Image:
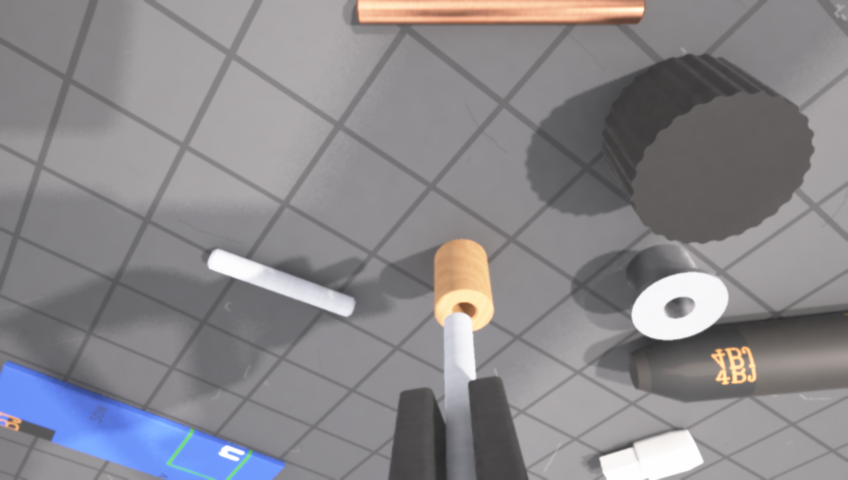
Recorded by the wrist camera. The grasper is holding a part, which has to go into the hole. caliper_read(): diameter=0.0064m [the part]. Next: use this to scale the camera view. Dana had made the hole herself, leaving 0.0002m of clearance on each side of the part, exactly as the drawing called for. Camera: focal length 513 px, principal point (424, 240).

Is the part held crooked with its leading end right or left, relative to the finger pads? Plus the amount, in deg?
right, 1 degree

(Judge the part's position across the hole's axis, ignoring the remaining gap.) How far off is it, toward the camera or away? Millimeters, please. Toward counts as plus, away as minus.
+11.8 mm
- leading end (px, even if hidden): (457, 319)
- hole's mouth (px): (463, 312)
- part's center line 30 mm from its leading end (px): (462, 434)
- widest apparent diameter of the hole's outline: 25 px
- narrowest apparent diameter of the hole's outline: 18 px
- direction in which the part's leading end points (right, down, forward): [0.02, -0.59, 0.81]
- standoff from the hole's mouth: 0.0143 m
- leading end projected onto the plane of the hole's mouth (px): (455, 279)
